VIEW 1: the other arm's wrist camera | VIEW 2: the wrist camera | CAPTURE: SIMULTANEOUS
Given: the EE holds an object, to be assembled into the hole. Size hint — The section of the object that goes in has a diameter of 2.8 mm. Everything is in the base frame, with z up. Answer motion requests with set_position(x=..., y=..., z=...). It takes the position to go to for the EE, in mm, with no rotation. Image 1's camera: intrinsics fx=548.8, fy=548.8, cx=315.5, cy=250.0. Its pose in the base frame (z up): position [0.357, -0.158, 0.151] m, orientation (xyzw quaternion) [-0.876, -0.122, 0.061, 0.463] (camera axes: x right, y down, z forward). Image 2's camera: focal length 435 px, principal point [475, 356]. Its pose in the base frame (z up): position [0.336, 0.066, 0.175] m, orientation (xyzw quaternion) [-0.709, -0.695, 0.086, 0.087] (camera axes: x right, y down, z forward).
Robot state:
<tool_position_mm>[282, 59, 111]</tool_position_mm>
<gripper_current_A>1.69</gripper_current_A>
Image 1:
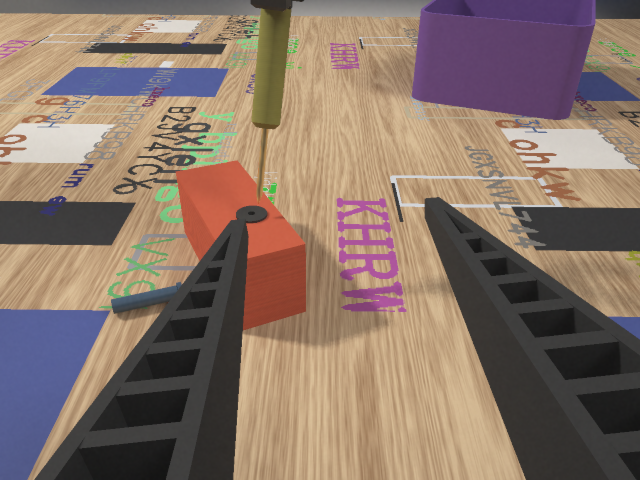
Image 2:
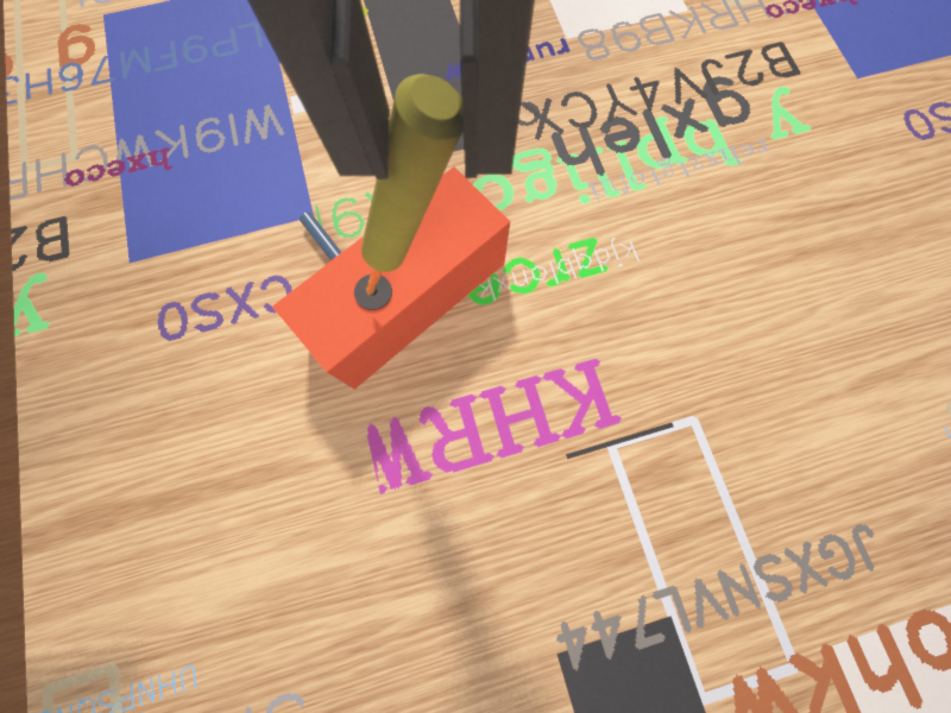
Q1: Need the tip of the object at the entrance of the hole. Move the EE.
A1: set_position(x=279, y=59, z=106)
